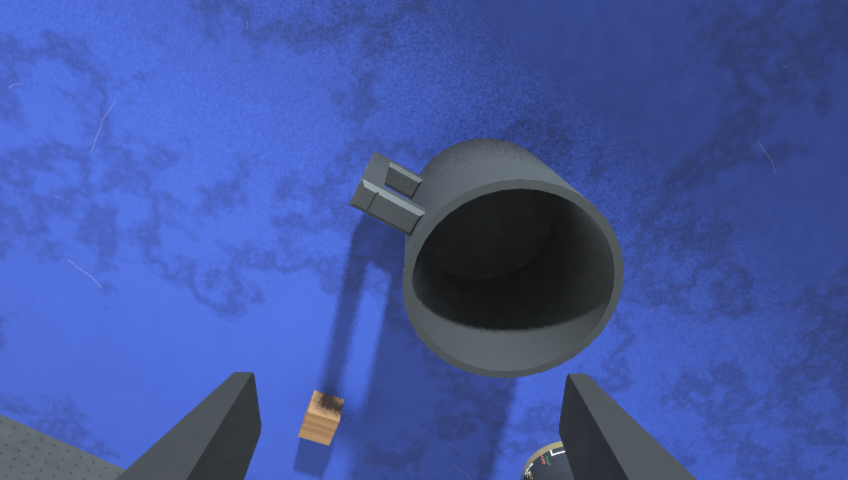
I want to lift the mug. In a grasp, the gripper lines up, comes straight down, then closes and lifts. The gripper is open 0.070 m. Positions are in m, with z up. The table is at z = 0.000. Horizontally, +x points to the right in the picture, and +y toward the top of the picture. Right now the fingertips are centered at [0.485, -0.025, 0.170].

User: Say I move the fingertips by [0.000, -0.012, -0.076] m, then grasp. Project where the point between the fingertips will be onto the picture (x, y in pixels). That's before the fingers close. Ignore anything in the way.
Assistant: [413, 293]

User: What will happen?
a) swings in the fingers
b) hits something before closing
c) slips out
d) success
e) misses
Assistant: e

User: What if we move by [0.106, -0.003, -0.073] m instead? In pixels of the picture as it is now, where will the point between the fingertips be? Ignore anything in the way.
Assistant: [692, 272]

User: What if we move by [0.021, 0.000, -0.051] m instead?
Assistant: [476, 295]

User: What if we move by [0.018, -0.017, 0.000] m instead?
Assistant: [484, 456]

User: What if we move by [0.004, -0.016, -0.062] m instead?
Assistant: [425, 320]

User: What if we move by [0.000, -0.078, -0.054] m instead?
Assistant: [414, 468]

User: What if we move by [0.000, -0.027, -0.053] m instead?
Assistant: [413, 359]

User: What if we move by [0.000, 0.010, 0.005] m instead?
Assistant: [412, 378]
